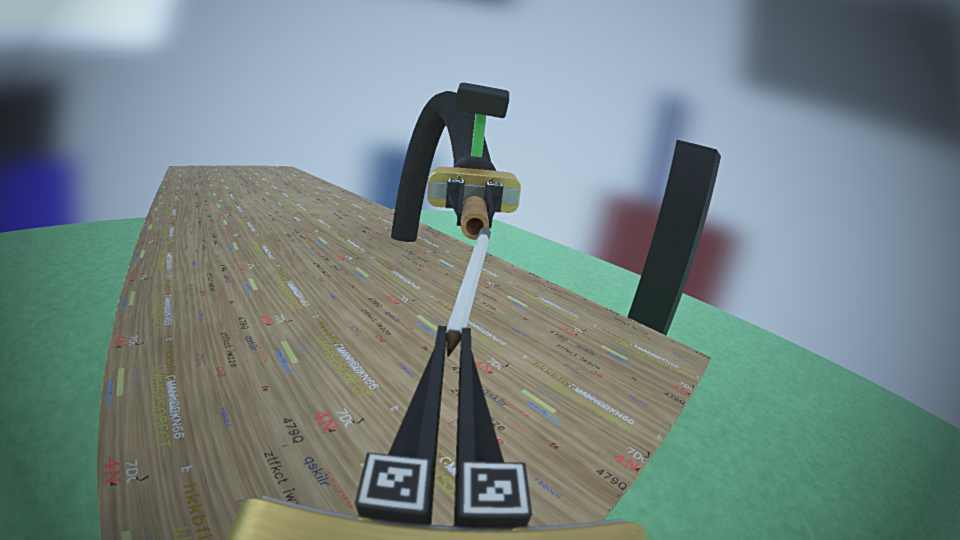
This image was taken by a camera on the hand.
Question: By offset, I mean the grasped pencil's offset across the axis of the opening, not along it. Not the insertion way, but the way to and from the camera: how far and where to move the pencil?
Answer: 4.9 mm closer to the camera
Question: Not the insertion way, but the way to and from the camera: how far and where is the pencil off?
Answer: 4.9 mm too far from the camera
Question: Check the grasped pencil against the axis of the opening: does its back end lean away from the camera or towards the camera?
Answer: Away
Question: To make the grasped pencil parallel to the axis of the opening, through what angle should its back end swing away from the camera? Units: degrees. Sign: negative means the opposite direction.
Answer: -2
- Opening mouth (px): [474, 226]
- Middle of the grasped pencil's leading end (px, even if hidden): [485, 232]
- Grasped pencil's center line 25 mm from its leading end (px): [481, 244]
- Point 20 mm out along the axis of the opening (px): [475, 235]
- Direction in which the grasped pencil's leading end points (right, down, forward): [0.12, -0.45, 0.89]
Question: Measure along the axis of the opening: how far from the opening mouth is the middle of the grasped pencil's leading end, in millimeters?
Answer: Unclear at this size: roughly 0 to 8 mm. A closer look would help.
